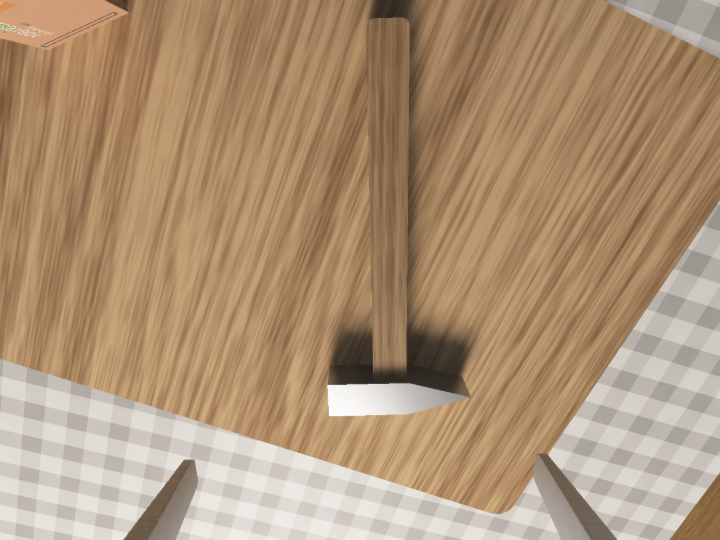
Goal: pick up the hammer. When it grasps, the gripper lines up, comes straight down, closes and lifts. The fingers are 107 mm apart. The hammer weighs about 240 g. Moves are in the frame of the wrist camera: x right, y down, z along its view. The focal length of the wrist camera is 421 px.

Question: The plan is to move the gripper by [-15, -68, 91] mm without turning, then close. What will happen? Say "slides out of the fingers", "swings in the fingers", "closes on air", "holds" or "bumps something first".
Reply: swings in the fingers

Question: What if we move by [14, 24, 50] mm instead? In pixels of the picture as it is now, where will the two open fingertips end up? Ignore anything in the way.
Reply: [272, 469] and [518, 465]

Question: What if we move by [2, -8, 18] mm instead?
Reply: [222, 422] and [520, 417]

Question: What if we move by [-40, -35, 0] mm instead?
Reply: [71, 358] and [409, 353]

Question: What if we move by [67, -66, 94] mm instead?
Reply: [387, 264] and [585, 261]

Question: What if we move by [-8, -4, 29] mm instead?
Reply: [204, 423] and [483, 418]

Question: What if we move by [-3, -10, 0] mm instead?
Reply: [187, 437] and [525, 431]

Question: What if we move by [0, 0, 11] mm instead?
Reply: [208, 454] and [521, 449]
